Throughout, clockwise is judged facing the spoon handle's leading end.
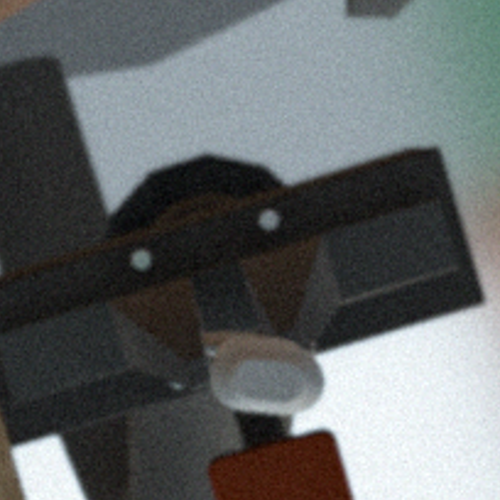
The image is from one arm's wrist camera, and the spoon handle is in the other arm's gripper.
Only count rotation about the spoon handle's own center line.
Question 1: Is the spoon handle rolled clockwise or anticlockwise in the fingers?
Clockwise

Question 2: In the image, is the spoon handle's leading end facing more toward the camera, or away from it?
Toward

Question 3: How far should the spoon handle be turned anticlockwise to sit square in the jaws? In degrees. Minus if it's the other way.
23
